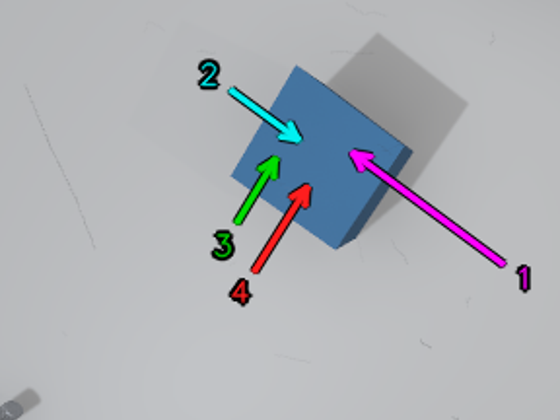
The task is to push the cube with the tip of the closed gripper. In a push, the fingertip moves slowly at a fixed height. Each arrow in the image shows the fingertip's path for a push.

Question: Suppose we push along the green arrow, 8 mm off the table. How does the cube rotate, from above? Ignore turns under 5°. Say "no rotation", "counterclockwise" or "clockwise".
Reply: clockwise
